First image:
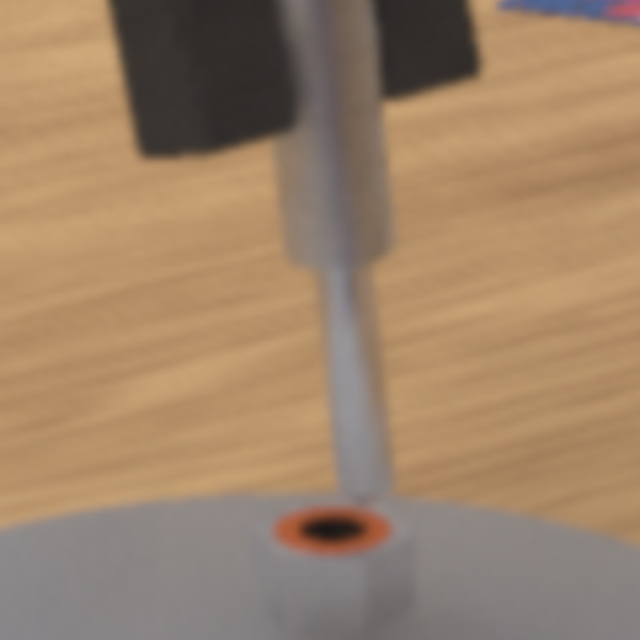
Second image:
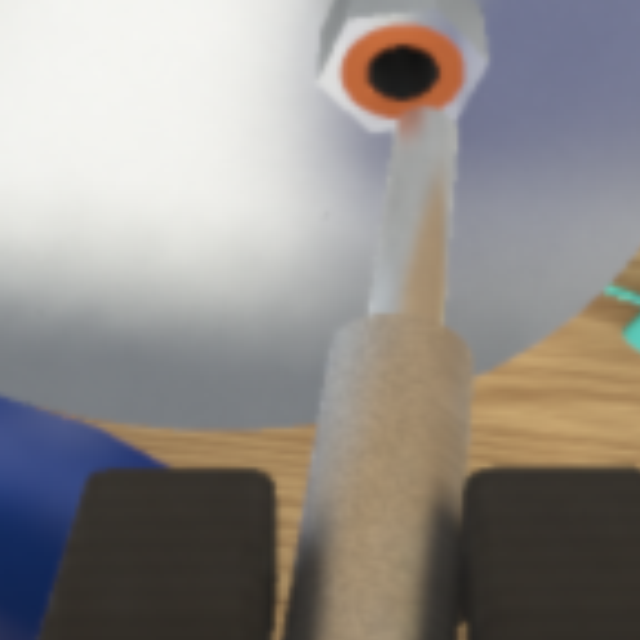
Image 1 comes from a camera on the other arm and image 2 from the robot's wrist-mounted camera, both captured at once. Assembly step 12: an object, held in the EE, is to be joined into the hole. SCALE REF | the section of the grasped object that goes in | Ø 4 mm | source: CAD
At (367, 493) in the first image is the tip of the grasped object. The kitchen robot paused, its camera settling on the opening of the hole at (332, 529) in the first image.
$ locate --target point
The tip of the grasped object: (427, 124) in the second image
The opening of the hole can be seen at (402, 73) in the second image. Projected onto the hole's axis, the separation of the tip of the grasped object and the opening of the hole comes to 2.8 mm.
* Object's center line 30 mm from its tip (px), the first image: (321, 74)

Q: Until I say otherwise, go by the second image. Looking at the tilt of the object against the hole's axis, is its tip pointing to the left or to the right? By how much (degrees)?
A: Right, 6°

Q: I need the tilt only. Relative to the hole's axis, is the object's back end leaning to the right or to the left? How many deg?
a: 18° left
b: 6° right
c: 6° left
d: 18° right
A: c

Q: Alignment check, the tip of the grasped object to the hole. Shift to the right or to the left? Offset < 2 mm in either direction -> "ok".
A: ok
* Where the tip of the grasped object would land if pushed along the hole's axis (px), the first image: (368, 531)

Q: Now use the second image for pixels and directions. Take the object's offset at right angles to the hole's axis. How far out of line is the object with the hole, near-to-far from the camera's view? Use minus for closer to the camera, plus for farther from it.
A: +2.0 mm

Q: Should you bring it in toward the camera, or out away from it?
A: In toward the camera
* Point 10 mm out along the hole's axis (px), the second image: (406, 184)
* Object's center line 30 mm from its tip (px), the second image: (375, 593)
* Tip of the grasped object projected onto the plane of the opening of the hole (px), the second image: (425, 95)
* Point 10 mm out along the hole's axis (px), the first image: (330, 392)
